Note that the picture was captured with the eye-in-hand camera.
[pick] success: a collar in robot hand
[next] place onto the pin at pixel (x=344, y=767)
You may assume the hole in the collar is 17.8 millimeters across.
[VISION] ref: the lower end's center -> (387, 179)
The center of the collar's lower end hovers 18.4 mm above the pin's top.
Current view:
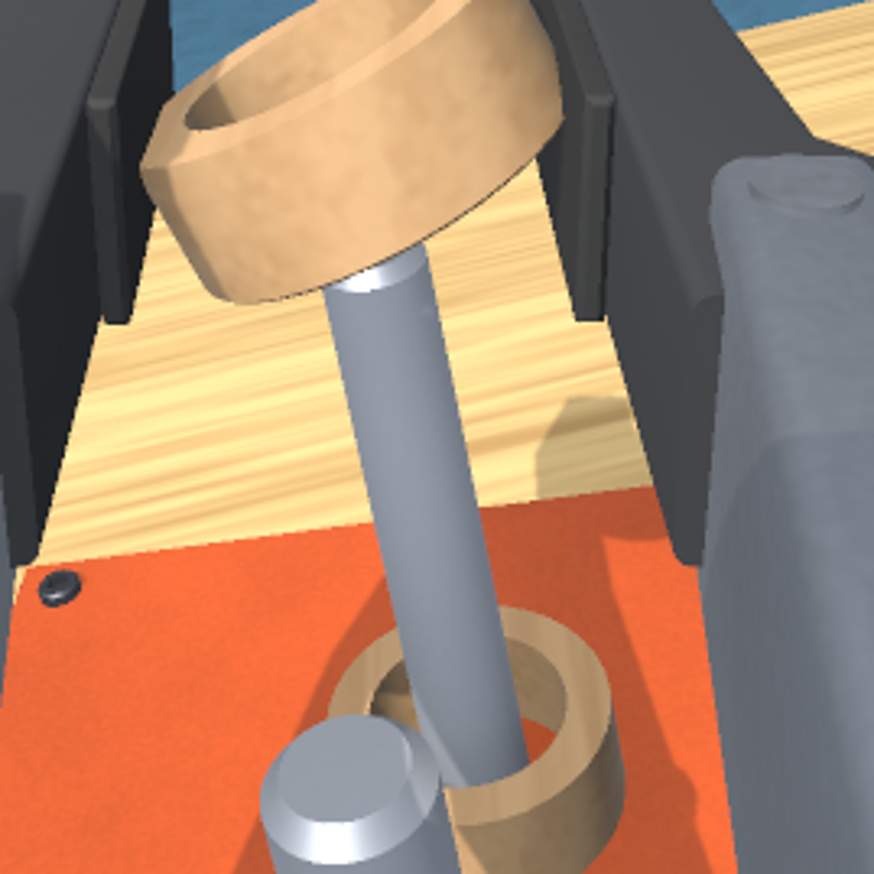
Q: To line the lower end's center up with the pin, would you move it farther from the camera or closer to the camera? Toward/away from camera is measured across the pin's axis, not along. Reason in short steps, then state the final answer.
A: Lower end at (387, 179), pin at (344, 767)
Gap along the axis ≈ 18.4 mm
Pushed straight on, it lands at (440, 438)
Its miss has a component of 292.3 px farther from the camera
Scale that way ≈ 11.9 px/mm
Offset = 292.3 / 11.9 = 24.6 mm
=> Closer
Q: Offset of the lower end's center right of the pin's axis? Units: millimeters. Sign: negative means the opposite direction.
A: +9.1
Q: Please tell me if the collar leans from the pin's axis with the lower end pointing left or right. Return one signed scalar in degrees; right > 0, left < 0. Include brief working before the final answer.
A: Lower end at (387, 179)
10 mm back along its center line: (307, 39)
If it were straight, that would be at (356, 27)
The difference has a component of 49.2 px left
At about 16.87 px/mm, that's 49.2 / 16.87 = 2.9 mm
Its top leans asin(2.9 / 10) = 17° that way, so its lower end points right
=> +17
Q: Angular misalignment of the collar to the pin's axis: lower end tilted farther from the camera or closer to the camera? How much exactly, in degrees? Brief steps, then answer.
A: If it were straight, the collar would be seen about 65° from end-on
It's seen about 72° from end-on
Its top leans 72 - 65 = 7° farther from the camera, so its lower end points closer to the camera
=> 7° closer
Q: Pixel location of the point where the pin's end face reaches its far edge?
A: (337, 716)
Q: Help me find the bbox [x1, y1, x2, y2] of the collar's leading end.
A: [205, 68, 576, 306]
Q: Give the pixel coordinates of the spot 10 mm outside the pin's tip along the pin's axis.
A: (303, 597)
